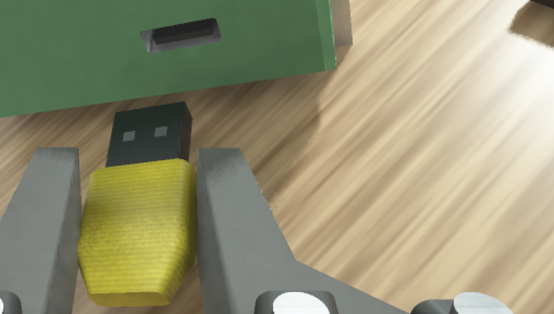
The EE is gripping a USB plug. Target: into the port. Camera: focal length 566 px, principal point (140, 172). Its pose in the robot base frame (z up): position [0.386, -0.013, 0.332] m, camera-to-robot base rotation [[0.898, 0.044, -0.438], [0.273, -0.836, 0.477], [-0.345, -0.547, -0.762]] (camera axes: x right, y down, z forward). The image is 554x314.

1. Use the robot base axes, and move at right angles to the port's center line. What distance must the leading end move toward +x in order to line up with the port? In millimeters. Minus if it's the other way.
5.9

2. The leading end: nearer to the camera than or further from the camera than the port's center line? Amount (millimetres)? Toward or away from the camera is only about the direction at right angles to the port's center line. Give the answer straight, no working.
further, 9.1 mm

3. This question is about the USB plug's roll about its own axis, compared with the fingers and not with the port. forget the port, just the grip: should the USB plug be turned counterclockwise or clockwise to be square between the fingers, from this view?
clockwise

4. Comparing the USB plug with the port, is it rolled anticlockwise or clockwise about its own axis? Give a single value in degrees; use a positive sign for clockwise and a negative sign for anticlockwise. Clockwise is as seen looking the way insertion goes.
-1

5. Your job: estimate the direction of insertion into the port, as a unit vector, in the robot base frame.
[-0.16, 0.99, 0.00]

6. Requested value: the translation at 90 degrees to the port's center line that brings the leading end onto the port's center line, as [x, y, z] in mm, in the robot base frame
[5.9, 0.9, 7.3]

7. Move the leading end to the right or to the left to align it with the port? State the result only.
right

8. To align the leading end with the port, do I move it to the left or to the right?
right

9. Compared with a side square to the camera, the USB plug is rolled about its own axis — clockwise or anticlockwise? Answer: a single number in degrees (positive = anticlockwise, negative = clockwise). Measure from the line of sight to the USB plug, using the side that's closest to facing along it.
25
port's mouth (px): (180, 36)
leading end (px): (153, 114)
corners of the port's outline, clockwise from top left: (138, 31), (215, 17), (223, 41), (148, 53)
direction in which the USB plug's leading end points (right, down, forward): [0.12, -0.83, 0.55]
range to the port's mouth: 9.2 cm
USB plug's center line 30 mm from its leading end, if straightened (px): (127, 289)
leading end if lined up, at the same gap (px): (175, 78)
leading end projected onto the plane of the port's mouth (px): (159, 73)
